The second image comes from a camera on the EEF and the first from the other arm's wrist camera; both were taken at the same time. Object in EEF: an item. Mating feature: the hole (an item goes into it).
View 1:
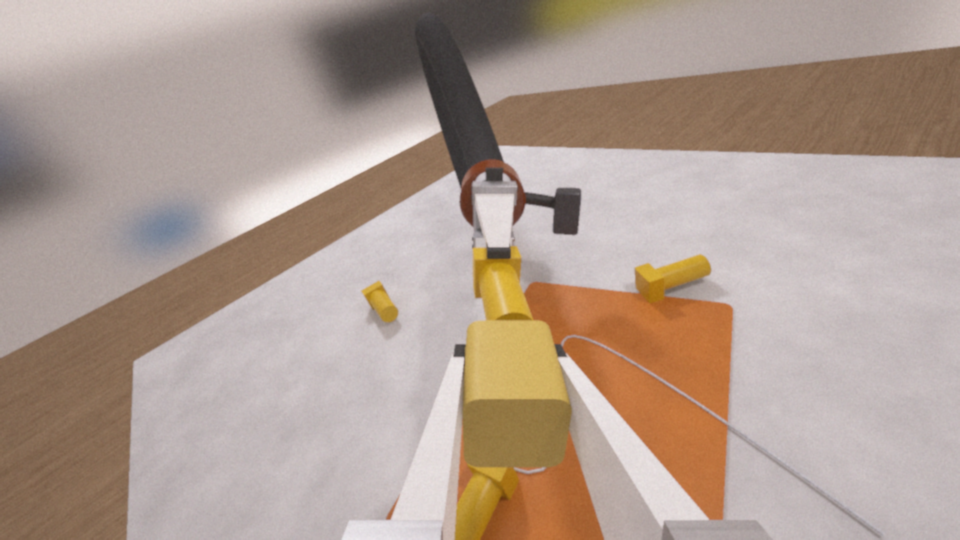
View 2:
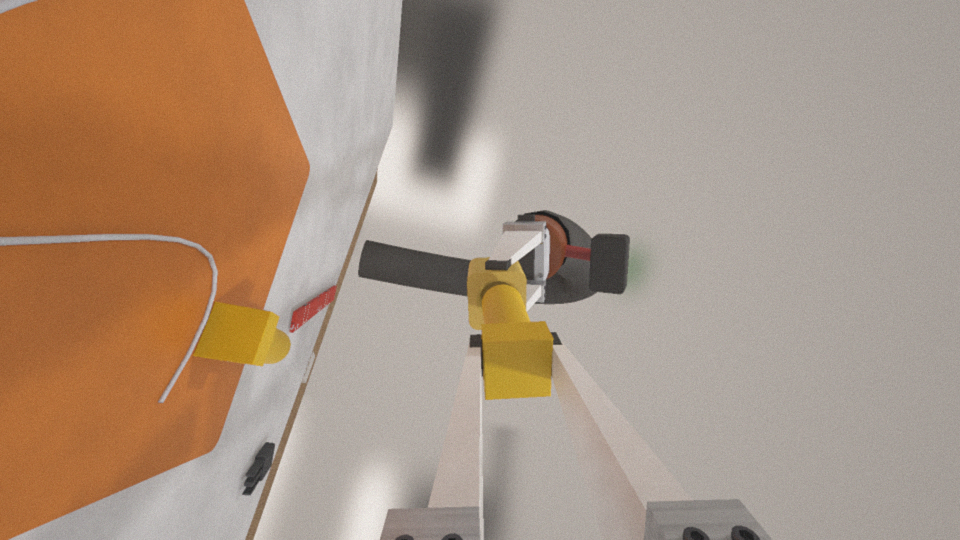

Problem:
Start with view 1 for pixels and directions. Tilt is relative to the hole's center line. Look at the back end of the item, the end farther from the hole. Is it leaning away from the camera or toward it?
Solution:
Toward it
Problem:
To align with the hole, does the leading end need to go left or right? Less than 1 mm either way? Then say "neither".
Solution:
Left
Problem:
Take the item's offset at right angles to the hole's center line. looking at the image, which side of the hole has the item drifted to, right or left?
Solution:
right
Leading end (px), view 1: [512, 331]
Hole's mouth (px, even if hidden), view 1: [508, 351]
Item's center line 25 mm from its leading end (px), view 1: [504, 303]
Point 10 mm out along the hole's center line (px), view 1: [507, 338]
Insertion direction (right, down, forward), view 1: [0.00, 0.47, -0.88]
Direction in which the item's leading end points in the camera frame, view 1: [0.10, 0.50, -0.86]
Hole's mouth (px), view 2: [498, 300]
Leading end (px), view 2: [502, 303]
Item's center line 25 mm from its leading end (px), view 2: [506, 322]
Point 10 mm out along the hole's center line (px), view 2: [499, 305]
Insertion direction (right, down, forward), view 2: [0.00, -0.24, 0.97]
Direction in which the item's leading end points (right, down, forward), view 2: [-0.04, -0.33, 0.94]
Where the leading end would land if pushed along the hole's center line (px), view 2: [500, 296]
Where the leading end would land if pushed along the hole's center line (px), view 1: [514, 348]
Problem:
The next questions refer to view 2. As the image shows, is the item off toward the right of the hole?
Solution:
Yes
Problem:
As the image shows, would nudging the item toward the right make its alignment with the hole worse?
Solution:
Yes
